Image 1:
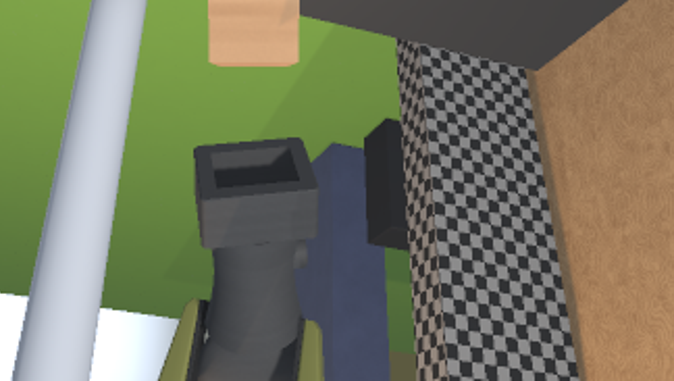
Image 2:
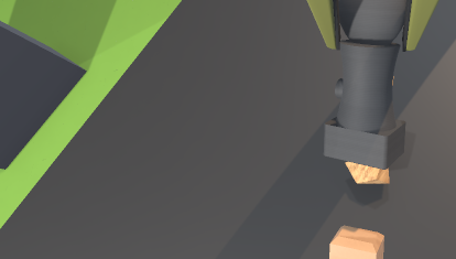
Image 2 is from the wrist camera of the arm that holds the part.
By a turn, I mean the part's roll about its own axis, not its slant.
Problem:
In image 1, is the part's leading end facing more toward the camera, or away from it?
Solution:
Toward

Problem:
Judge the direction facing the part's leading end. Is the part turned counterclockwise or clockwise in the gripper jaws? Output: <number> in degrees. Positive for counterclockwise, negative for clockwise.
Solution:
24
